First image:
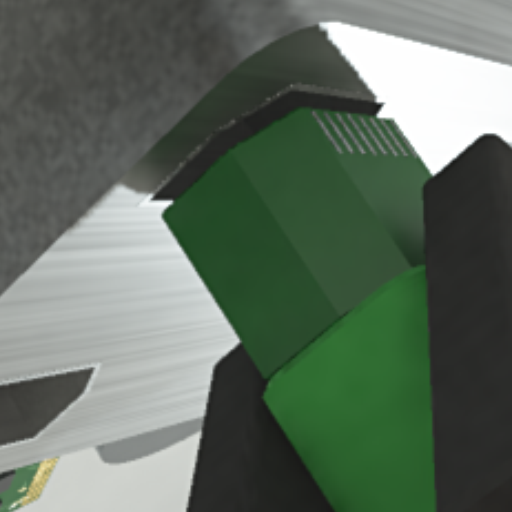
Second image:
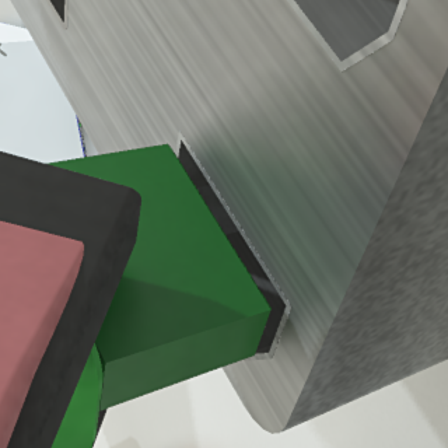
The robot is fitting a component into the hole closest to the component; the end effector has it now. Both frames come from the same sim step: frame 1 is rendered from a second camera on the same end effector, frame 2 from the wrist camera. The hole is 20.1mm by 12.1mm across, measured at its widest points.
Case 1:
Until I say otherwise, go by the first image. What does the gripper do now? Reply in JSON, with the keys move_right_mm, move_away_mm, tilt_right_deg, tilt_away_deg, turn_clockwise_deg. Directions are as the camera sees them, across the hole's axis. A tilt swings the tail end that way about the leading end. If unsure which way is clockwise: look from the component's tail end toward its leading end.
{"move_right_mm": 0.0, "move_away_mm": 0.0, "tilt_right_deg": 0, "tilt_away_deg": 0, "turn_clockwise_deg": 0}
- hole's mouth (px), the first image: (284, 149)
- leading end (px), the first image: (293, 161)
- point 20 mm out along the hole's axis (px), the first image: (437, 375)
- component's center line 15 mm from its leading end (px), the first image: (406, 330)
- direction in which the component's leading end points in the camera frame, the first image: [-0.56, -0.81, 0.20]
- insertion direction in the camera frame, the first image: [-0.56, -0.80, 0.21]
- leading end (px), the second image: (209, 263)
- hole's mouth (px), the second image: (220, 260)
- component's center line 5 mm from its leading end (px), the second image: (155, 278)
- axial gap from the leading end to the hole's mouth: 1.1 mm
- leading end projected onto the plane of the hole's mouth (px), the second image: (220, 260)
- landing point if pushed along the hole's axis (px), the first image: (284, 149)
